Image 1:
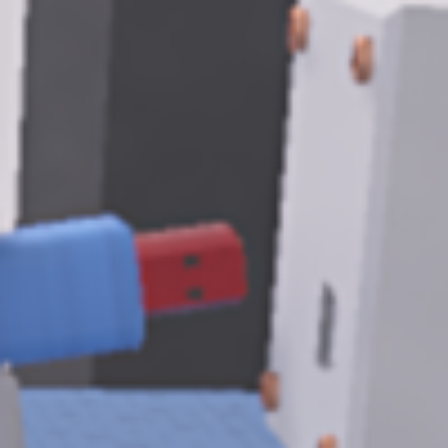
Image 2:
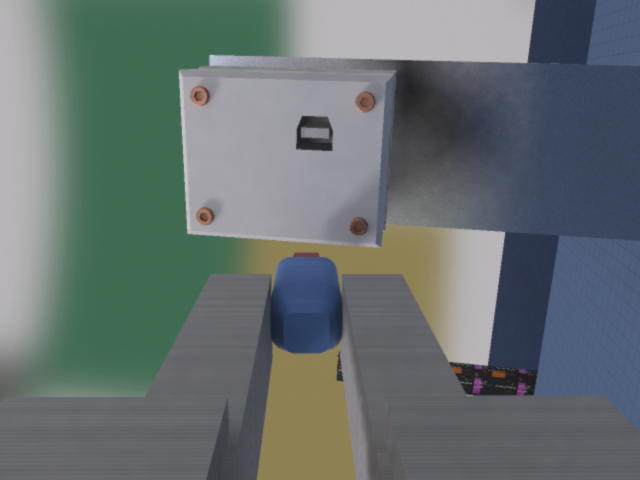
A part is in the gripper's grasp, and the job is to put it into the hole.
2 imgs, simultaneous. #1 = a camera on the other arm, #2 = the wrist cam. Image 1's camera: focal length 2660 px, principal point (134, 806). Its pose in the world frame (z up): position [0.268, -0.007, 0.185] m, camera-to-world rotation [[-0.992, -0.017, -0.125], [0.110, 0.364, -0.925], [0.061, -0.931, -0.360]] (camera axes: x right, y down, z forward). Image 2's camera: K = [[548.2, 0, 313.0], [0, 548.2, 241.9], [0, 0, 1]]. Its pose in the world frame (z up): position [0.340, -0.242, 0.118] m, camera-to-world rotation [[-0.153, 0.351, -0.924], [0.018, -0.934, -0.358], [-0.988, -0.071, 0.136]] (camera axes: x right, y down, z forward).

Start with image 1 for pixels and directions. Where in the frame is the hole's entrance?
(327, 329)

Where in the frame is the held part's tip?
(236, 265)

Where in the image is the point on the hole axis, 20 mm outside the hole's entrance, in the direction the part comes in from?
(125, 322)

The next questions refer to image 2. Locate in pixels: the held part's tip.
(306, 266)

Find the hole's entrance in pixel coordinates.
(314, 133)

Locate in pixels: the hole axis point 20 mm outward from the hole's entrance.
(298, 147)

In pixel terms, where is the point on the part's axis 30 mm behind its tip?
(306, 315)

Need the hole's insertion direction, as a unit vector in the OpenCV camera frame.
[0.15, -0.32, 0.94]

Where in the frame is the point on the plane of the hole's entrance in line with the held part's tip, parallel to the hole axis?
(308, 261)

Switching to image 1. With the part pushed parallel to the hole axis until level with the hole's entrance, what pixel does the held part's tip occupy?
(266, 266)

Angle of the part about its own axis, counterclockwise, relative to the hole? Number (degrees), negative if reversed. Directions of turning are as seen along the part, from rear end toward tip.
1.4

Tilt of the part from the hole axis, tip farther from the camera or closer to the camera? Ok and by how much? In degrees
farther, 2.1°

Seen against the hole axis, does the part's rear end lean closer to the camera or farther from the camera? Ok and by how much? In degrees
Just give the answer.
closer, 2.1°

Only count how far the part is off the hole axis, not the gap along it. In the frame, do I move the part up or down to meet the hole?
down

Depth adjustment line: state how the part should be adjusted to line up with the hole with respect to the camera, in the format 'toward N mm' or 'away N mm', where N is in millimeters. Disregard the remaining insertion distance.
toward 30.4 mm

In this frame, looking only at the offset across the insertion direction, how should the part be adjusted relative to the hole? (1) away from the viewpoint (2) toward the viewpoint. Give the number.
2

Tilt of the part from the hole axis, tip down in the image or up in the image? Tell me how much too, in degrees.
up, 9.9°

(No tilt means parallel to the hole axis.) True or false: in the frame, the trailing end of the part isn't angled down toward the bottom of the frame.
False
